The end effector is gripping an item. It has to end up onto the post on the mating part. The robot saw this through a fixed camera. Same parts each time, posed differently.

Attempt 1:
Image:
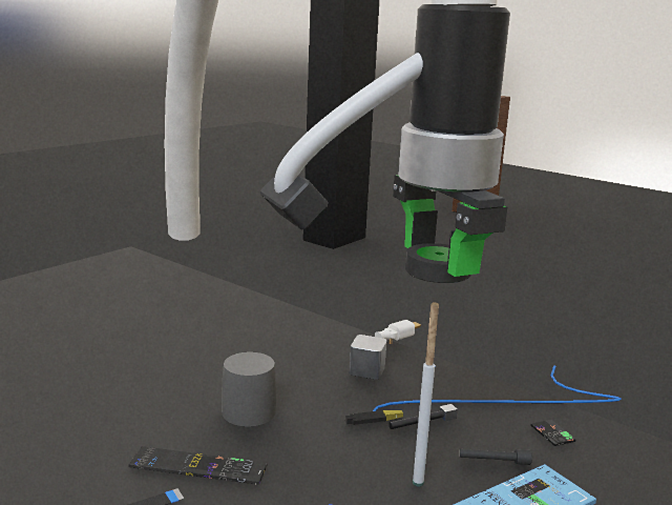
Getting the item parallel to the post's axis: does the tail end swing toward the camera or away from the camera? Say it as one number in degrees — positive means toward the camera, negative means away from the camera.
0
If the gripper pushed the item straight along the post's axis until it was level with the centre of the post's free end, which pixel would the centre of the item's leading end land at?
(435, 303)

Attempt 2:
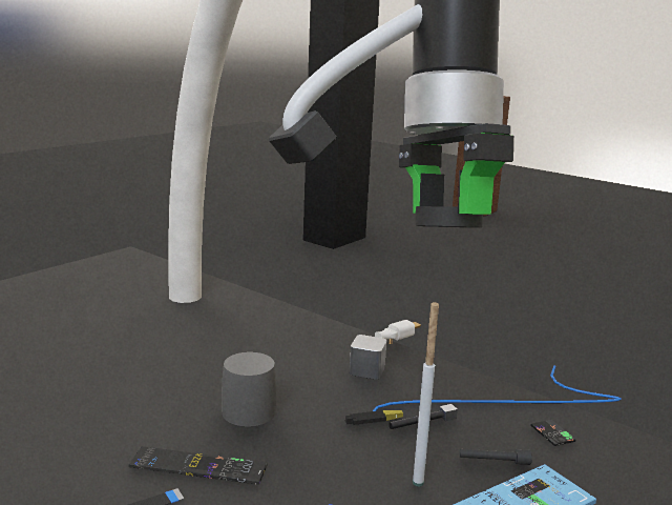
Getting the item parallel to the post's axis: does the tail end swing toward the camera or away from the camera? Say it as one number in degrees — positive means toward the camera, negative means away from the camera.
15
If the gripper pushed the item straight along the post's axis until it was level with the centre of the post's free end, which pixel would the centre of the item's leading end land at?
(441, 303)

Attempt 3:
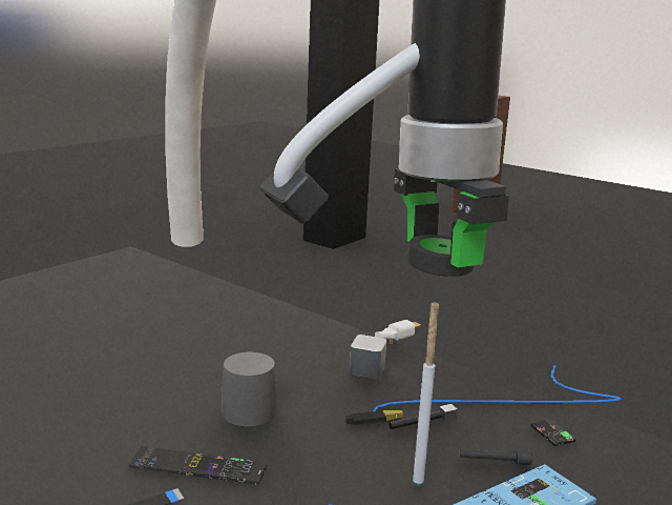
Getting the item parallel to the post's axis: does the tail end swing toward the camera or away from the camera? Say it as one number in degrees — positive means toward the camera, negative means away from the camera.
-1
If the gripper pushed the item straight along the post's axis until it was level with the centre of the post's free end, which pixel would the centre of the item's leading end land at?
(436, 304)

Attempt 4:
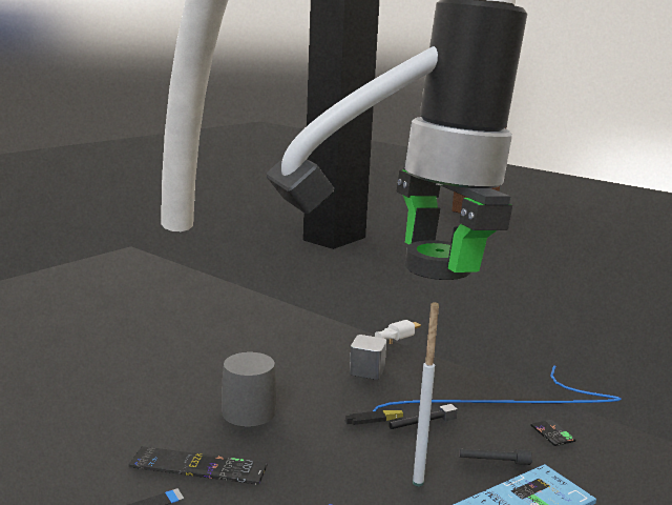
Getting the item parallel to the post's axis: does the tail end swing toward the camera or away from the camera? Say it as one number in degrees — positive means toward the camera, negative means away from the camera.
0
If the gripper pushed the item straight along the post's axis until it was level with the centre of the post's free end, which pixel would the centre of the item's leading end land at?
(434, 303)

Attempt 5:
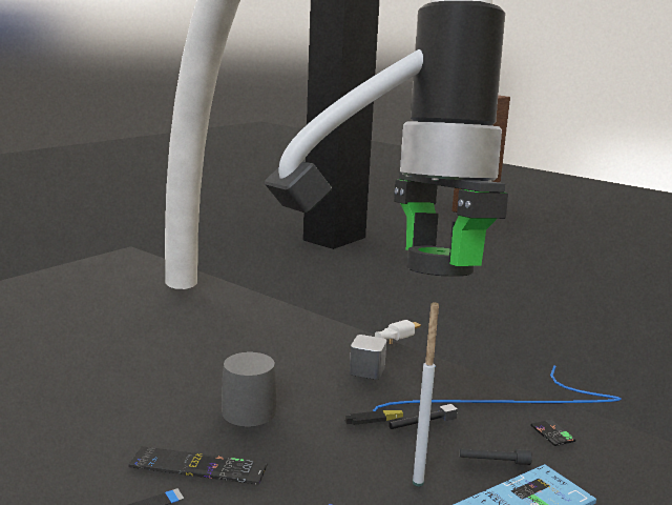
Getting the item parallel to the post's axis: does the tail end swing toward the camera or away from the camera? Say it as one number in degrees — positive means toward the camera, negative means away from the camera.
9
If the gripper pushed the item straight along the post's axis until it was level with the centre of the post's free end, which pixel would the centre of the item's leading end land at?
(436, 303)
